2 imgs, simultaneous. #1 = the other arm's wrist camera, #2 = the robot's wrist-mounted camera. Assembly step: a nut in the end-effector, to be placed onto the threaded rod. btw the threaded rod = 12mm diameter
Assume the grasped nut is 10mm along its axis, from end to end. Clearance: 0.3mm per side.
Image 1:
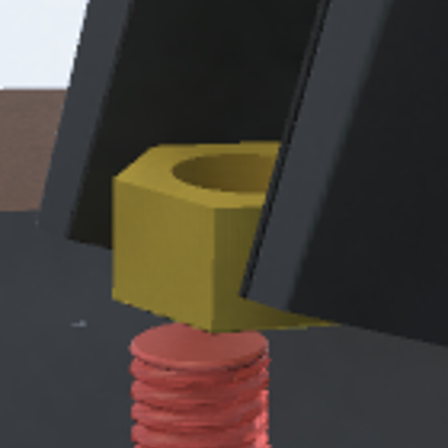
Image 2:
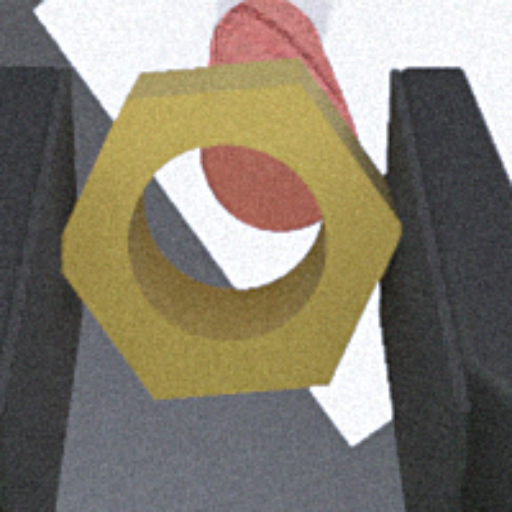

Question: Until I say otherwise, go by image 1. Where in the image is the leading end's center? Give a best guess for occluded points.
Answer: [245, 292]
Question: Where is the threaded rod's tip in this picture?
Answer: [199, 341]
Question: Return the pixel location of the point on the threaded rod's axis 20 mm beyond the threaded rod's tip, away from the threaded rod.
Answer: [199, 105]
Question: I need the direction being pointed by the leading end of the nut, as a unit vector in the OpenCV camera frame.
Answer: [-0.06, 0.95, 0.30]
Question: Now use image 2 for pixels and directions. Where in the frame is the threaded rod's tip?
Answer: [280, 156]
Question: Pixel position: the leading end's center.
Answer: [233, 200]
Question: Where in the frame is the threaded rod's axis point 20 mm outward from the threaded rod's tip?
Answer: [292, 235]
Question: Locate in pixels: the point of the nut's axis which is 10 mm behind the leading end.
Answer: [227, 242]
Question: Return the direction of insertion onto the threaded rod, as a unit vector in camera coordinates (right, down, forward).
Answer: [0.00, -0.06, 1.00]
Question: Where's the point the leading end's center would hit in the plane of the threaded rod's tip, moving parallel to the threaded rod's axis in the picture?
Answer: [233, 183]
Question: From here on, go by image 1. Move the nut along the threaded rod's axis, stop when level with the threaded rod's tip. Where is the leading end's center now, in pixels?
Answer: [245, 346]
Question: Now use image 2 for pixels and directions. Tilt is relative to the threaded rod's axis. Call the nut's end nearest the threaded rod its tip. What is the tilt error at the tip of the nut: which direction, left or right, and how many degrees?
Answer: Right, 2°
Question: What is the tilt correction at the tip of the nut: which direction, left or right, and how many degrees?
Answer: Left, 2°
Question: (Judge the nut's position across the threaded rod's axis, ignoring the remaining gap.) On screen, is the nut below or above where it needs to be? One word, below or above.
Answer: below
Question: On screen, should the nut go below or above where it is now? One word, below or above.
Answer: above
